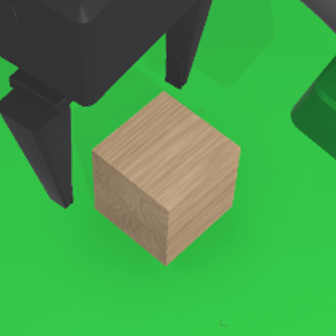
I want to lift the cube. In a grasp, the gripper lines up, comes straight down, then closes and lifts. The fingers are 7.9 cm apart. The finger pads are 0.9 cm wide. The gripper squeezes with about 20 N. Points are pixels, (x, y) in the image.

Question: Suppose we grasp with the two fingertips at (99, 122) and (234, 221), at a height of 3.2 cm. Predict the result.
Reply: It's held firmly, and lifts cleanly.
